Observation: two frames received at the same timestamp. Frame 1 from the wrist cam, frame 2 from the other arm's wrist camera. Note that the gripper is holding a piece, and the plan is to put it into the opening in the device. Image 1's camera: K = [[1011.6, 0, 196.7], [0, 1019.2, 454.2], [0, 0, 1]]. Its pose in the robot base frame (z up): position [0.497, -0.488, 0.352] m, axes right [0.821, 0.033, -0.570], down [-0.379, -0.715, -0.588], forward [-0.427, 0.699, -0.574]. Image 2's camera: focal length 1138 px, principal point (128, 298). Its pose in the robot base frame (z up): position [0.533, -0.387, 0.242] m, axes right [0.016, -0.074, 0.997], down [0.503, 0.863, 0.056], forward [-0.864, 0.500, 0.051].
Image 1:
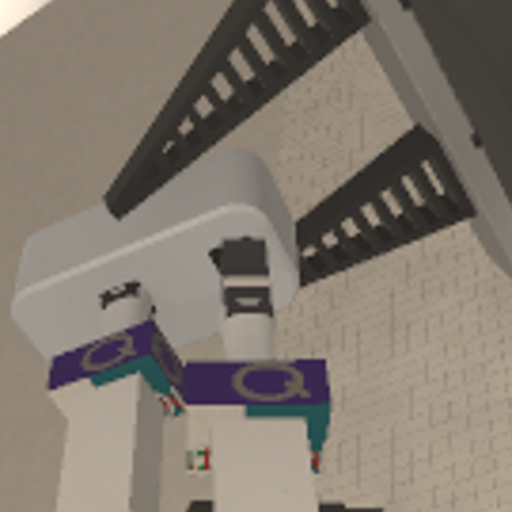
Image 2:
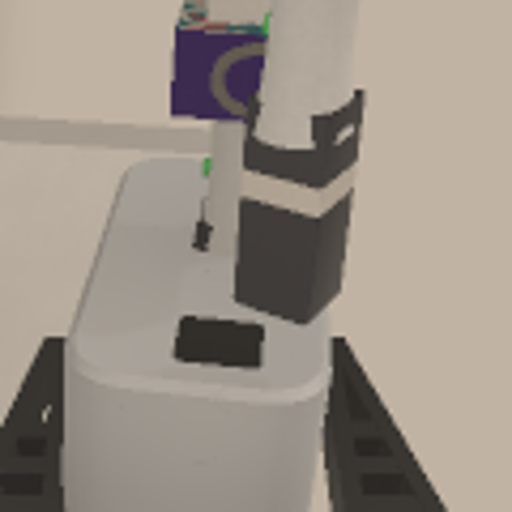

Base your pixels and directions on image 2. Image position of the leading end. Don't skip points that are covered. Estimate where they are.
(287, 297)
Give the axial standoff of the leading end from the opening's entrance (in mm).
8
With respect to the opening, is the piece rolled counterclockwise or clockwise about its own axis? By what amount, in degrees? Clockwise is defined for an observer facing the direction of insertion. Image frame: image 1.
26.2° clockwise
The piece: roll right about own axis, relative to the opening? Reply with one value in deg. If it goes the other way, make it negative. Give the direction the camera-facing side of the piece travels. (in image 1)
26.2
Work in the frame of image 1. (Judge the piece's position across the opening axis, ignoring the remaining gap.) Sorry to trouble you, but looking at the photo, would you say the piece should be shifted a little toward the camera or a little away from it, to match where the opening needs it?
away
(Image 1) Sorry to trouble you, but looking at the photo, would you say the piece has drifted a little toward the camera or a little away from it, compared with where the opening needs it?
toward
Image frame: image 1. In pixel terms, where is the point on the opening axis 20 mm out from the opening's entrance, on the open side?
(239, 328)
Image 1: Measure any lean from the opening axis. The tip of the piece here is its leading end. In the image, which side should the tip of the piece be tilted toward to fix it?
Right
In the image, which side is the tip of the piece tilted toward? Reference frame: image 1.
Left
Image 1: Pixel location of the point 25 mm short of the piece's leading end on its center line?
(250, 348)
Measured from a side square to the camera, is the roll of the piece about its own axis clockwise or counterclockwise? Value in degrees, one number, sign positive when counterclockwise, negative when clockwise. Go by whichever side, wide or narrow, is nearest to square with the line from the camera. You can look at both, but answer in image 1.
-5.4
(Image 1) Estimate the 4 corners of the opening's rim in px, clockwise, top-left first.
(206, 251), (249, 234), (268, 269), (226, 285)
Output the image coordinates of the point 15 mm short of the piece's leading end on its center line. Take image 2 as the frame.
(301, 153)
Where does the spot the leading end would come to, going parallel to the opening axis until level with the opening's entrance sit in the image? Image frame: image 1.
(242, 229)
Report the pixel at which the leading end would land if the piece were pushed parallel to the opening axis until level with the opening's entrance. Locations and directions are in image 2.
(278, 367)
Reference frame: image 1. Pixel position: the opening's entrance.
(237, 260)
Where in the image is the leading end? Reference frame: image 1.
(243, 255)
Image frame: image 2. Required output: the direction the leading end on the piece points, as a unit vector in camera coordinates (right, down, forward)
[-0.01, 0.86, 0.52]
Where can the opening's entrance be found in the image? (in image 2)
(219, 341)
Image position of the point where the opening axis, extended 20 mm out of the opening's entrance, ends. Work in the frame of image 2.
(237, 162)
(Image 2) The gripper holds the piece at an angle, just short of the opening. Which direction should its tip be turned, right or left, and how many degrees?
Left, 1.6 degrees
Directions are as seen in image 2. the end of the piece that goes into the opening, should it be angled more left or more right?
left
